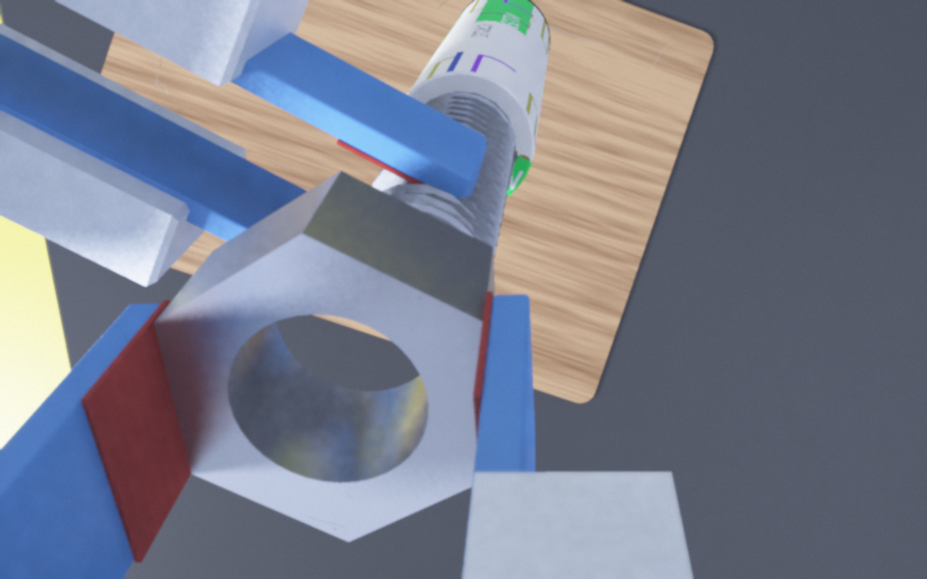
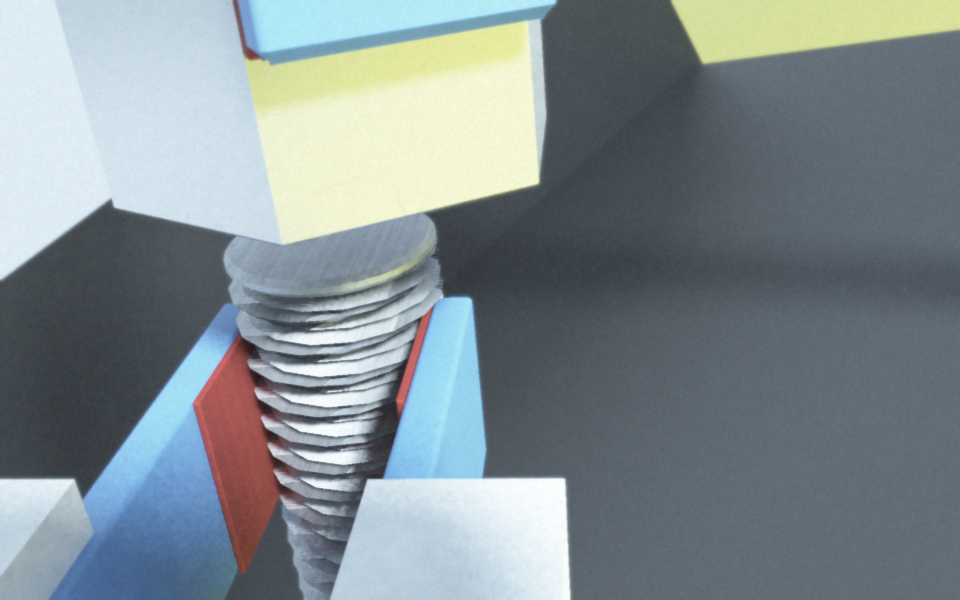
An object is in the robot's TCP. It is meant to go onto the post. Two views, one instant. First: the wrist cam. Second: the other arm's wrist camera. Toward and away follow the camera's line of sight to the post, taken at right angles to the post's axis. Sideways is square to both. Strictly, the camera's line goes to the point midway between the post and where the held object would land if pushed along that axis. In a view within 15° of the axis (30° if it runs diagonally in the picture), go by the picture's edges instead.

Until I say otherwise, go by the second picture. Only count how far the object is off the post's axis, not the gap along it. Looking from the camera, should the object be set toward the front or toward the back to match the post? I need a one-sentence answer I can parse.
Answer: It should be set toward the back.

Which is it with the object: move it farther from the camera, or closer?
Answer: Move it farther from the camera, 5.1 mm.

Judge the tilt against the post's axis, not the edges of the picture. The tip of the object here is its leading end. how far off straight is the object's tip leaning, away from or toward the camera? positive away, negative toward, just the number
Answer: -2°

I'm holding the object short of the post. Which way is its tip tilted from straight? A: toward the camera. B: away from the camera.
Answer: A

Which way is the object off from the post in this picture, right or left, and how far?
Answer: Right, 3.2 mm

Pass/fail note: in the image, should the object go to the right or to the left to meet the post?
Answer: To the left
